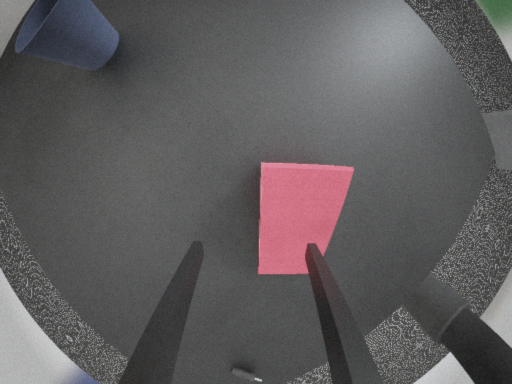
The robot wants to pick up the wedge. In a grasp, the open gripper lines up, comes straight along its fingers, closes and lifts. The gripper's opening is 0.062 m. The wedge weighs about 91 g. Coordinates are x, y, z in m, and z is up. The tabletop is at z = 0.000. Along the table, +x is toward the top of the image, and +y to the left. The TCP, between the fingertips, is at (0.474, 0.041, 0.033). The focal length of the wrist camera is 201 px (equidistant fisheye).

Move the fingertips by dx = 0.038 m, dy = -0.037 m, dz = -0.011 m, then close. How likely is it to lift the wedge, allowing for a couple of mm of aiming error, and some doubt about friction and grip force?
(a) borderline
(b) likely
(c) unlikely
a

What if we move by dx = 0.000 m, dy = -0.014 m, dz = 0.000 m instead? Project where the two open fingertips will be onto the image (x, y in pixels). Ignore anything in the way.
(225, 248) and (327, 248)

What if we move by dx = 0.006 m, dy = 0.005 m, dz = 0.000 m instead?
(194, 238) and (299, 240)

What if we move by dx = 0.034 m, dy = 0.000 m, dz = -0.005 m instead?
(201, 189) and (307, 191)

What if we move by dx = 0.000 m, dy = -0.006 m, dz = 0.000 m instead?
(213, 248) and (315, 249)
